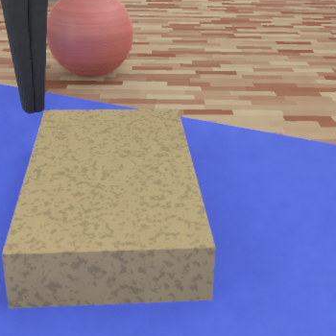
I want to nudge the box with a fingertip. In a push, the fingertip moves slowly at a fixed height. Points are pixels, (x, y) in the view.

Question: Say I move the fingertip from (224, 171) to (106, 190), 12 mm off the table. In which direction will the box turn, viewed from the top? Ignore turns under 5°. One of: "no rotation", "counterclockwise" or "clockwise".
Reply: no rotation
